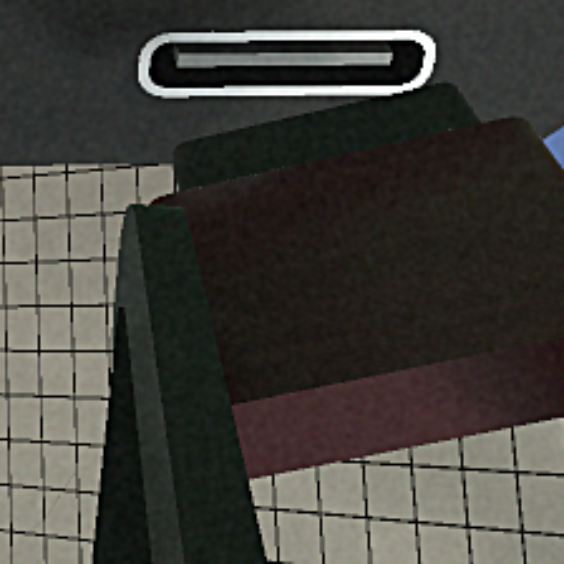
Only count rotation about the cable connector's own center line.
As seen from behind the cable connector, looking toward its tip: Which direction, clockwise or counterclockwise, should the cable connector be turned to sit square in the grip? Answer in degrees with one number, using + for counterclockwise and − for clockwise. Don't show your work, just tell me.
-18.4
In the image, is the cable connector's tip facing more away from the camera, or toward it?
Away
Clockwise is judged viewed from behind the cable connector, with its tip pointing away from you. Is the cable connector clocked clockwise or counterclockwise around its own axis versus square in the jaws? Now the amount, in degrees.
Counterclockwise, 18.4°
